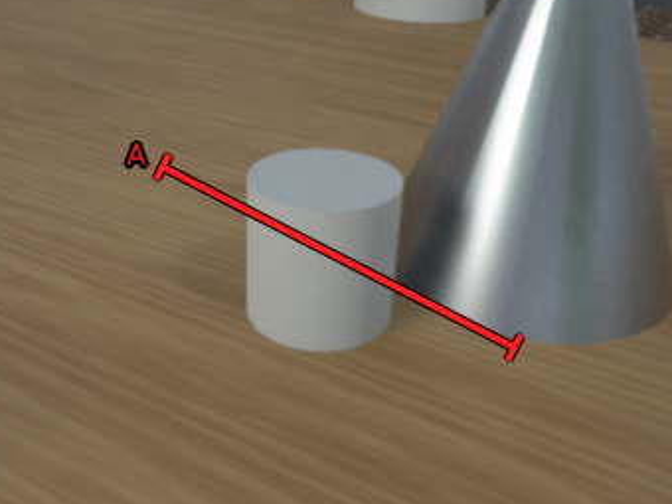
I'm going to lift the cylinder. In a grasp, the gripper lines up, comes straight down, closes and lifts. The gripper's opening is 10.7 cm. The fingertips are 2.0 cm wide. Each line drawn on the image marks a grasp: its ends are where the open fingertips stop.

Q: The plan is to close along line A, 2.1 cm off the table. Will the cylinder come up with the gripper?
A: Yes.
